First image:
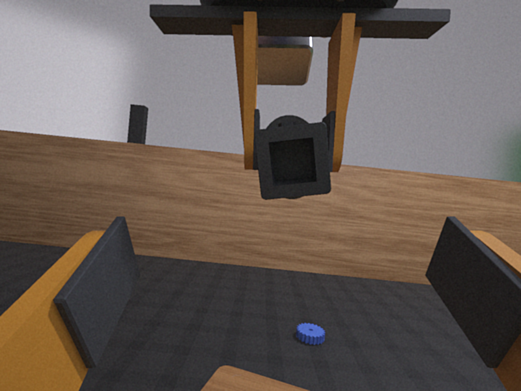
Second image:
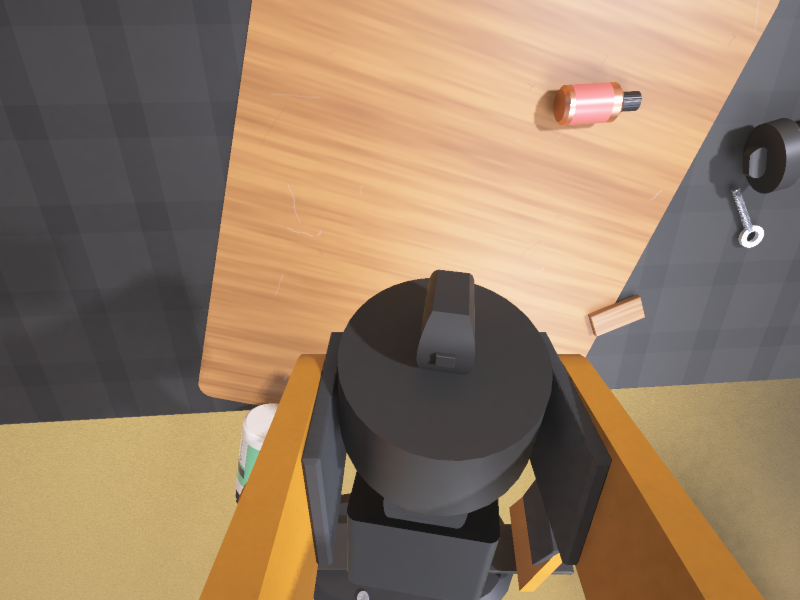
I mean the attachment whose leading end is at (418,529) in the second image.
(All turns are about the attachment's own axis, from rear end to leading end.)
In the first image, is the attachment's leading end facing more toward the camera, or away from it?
Toward
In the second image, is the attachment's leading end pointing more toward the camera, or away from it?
Away
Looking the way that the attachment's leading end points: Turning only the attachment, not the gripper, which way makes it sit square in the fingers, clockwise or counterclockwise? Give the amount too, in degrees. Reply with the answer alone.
8° counterclockwise
